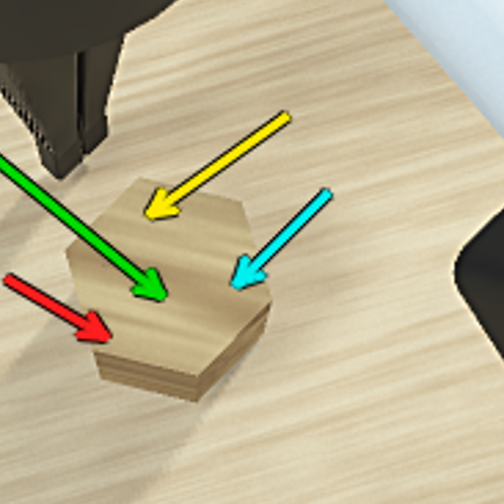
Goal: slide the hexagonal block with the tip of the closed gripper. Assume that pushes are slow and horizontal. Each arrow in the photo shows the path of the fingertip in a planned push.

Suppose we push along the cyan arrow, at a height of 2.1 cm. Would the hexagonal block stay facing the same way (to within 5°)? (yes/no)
no
